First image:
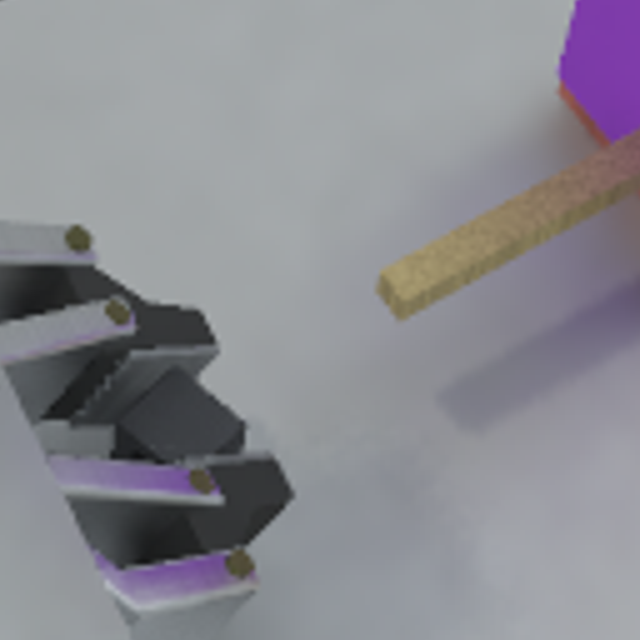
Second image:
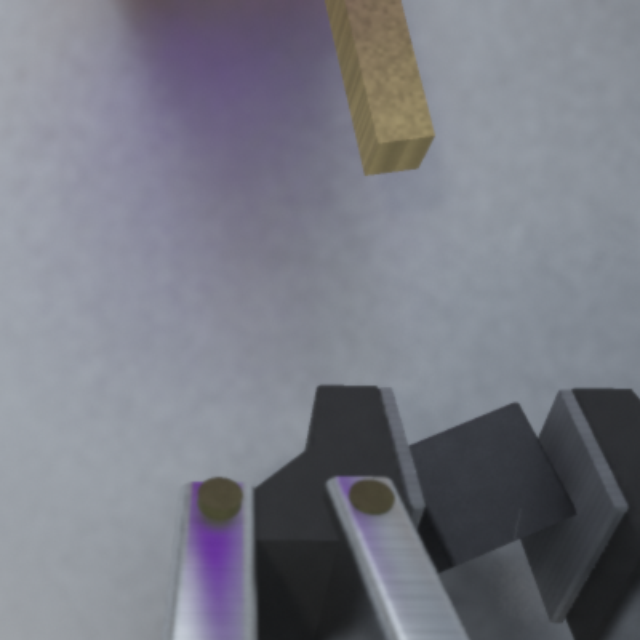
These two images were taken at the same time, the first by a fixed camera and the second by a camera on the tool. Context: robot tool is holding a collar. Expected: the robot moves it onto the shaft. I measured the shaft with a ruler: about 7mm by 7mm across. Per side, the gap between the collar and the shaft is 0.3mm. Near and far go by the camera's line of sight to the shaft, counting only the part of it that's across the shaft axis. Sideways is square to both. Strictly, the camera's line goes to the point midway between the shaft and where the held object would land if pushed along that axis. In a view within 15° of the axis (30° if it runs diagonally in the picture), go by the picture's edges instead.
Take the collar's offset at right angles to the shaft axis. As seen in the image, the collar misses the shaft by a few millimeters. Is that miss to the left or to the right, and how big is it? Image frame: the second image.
To the left, 3.4 mm

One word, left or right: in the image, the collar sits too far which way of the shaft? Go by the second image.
left

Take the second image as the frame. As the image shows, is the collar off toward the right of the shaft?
No

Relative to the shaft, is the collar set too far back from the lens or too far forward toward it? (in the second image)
Too far back from the lens, 7.7 mm.

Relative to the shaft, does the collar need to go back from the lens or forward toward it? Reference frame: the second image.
Forward toward the lens, 7.7 mm.

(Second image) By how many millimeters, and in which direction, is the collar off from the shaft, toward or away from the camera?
7.7 mm away from the camera

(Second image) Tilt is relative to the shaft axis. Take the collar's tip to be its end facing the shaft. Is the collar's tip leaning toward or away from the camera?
It's leaning toward the camera.

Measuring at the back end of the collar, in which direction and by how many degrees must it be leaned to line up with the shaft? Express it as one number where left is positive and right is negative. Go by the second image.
+13.3°

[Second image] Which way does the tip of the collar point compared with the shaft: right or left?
Left
